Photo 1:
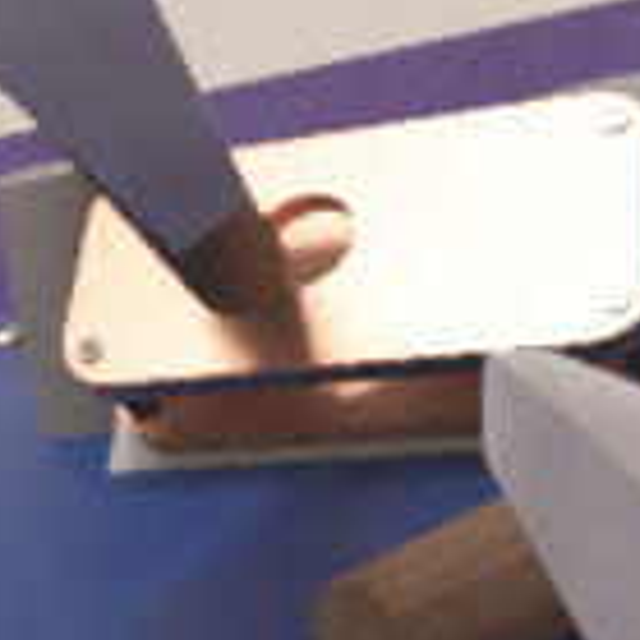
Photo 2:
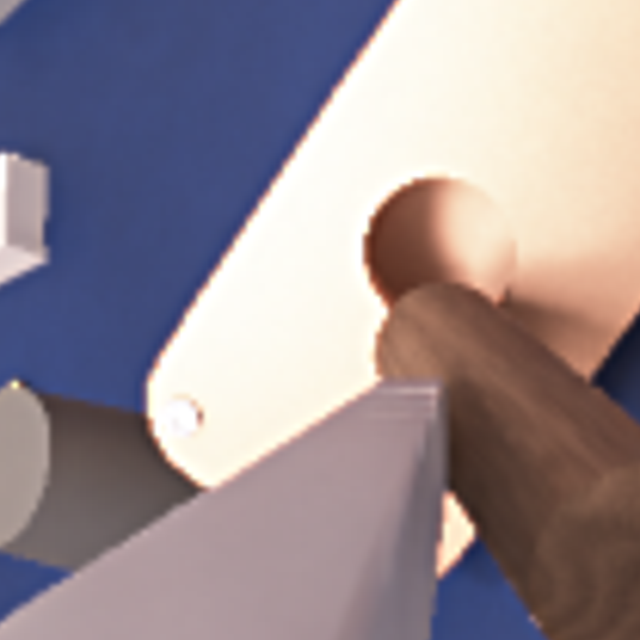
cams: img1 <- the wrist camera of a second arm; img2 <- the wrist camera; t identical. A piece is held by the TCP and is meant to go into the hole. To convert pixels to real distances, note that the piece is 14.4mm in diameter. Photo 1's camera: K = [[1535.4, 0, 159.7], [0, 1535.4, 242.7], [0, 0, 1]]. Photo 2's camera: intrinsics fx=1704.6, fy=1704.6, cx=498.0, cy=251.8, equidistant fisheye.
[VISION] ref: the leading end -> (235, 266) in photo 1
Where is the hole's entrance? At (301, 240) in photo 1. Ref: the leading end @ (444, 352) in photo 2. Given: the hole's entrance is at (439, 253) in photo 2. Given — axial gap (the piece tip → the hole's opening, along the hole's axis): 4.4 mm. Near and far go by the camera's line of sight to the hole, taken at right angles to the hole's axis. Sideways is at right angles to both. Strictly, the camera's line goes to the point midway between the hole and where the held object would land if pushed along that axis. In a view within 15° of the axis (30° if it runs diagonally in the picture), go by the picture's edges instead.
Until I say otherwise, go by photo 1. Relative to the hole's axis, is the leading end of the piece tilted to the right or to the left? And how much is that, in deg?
0 deg
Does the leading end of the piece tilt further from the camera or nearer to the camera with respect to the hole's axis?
Further
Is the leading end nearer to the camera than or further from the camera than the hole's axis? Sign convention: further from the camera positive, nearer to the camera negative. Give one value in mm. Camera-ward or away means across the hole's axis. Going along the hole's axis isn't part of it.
-1
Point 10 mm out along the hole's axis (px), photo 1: (273, 199)
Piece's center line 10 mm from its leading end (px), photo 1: (216, 241)
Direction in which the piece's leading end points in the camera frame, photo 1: [0.30, 0.34, 0.89]
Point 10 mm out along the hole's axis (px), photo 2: (427, 270)
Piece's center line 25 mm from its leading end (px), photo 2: (497, 413)
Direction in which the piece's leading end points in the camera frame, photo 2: [-0.21, -0.15, 0.97]
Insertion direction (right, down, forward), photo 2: [0.08, -0.16, 0.98]
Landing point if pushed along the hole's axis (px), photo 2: (449, 343)
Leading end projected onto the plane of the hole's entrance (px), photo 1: (248, 283)
